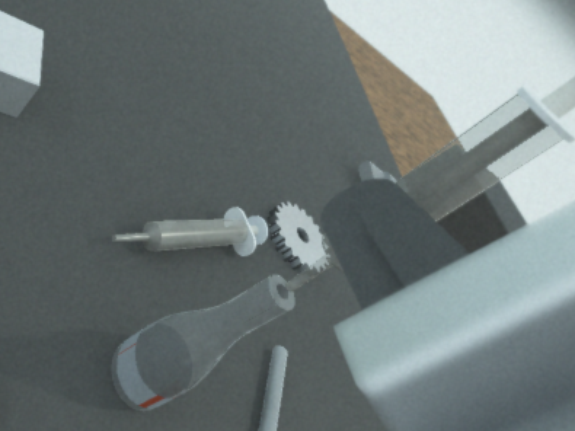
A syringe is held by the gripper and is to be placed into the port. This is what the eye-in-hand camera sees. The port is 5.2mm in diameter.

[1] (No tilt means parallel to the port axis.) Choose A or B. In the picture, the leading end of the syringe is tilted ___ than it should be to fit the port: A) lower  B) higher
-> A
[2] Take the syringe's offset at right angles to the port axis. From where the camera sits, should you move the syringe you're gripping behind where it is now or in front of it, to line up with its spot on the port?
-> In front
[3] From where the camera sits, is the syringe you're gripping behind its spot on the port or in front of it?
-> Behind
